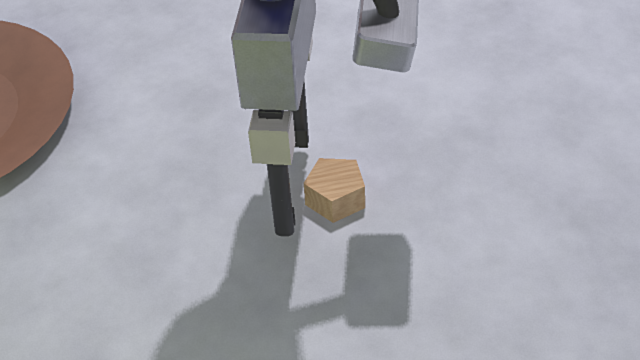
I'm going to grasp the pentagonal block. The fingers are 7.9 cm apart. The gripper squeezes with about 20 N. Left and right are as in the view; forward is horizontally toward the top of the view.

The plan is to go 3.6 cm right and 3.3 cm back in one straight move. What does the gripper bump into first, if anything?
The pentagonal block
